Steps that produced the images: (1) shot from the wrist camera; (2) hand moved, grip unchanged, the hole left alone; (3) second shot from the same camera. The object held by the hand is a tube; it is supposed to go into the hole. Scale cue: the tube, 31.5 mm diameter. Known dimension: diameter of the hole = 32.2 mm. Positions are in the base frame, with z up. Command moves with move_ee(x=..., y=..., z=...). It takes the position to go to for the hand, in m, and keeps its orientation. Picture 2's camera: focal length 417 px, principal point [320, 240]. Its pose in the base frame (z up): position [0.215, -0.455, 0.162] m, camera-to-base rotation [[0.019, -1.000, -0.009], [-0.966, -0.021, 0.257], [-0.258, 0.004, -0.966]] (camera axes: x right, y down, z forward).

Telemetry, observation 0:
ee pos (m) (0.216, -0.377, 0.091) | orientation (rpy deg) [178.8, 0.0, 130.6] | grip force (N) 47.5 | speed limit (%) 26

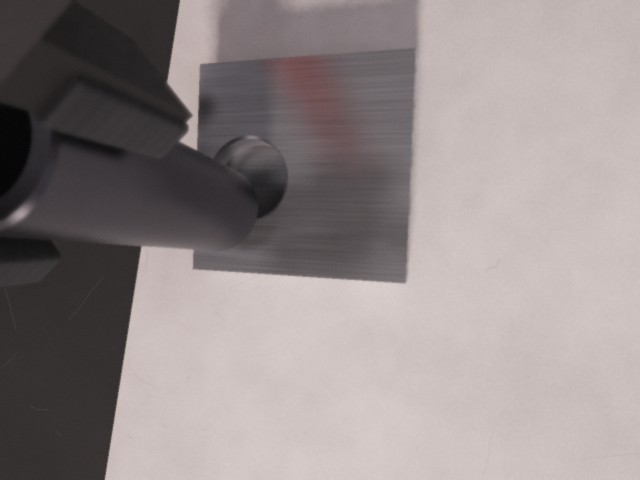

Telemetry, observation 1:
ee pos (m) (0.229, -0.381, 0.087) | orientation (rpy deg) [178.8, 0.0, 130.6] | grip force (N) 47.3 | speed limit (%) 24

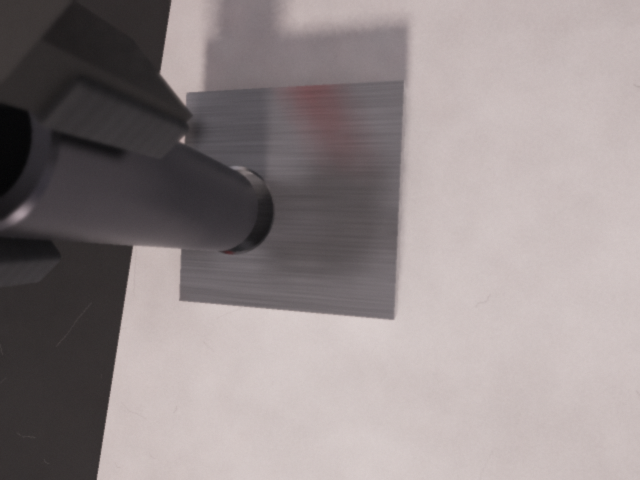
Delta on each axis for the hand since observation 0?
(0.013, -0.004, -0.004)
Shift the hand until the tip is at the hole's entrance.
move_ee(x=0.229, y=-0.383, z=0.079)
